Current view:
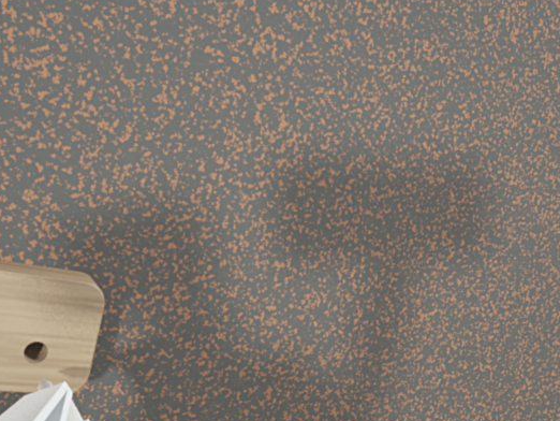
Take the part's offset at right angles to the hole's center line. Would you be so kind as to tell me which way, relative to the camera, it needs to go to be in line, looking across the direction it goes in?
Toward the camera
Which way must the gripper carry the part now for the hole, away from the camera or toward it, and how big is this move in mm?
Toward the camera, 4.6 mm.
